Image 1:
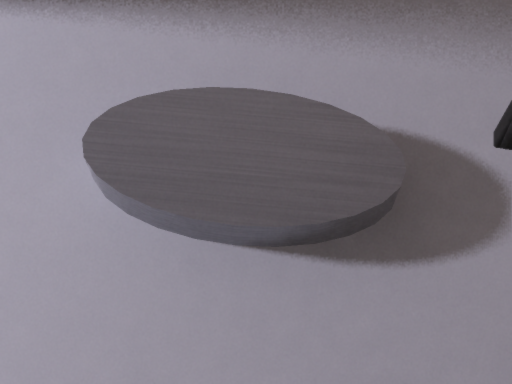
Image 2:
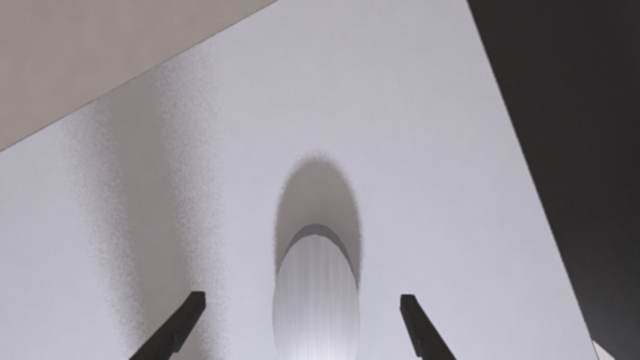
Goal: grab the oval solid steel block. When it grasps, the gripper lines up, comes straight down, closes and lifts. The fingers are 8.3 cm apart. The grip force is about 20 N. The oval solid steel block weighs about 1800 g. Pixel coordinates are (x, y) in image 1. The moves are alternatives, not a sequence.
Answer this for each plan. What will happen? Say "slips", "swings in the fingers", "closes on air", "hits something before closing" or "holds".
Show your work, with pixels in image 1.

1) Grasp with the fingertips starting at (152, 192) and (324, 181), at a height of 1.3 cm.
Way in: a finger hits the oval solid steel block at (337, 162).
Answer: hits something before closing

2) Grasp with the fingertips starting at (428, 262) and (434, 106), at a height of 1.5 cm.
Way in: clear.
Between the pads: nothing. They close 1.1 cm to the side of it.
Answer: closes on air
